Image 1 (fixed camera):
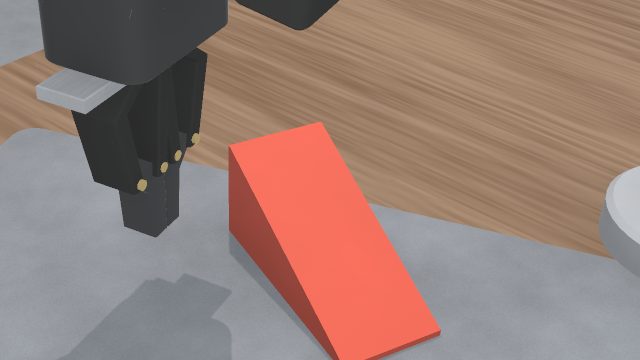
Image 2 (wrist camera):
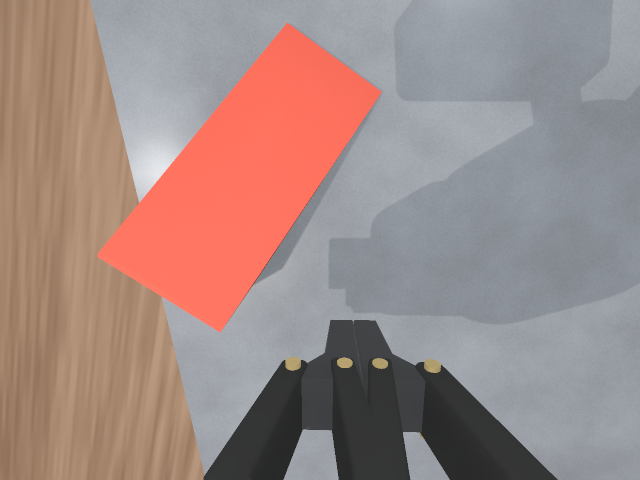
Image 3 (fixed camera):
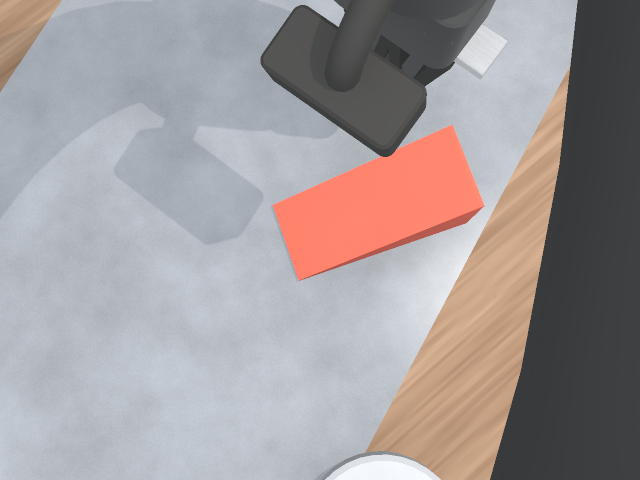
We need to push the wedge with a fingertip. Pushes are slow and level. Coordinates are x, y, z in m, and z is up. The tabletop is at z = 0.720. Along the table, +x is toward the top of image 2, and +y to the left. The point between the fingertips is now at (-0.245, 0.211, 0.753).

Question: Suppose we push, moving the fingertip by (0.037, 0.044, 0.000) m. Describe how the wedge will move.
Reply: It slides, and turns clockwise by about 15° (seen from above).

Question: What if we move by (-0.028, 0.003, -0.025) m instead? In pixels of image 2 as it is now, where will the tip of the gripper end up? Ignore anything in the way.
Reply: (342, 364)

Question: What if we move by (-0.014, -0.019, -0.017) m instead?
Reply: (389, 350)
